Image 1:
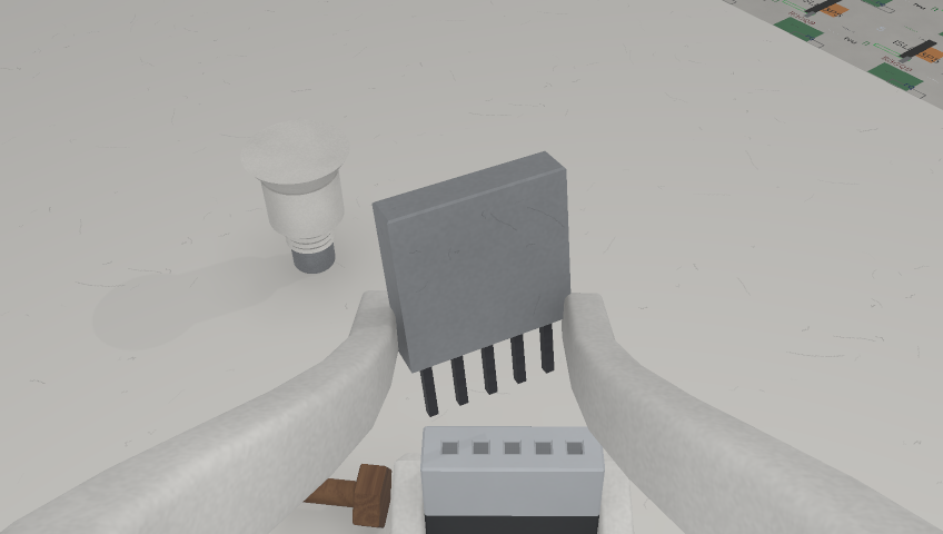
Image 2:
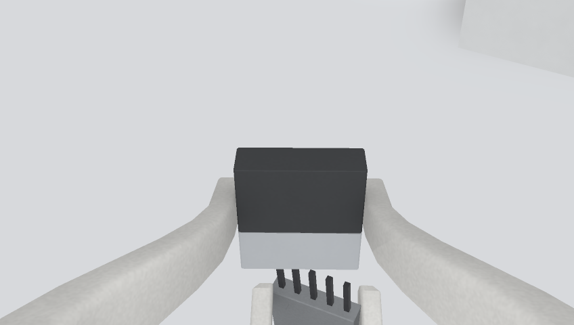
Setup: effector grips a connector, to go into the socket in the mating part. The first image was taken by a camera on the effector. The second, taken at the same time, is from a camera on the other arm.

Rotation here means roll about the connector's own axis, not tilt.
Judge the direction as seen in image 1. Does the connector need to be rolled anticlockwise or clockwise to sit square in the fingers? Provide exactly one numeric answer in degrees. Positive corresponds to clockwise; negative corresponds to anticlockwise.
25
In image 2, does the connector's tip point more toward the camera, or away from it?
Toward
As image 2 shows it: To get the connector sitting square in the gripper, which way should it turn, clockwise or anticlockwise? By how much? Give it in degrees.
Anticlockwise, 25°
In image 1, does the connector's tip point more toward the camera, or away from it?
Away
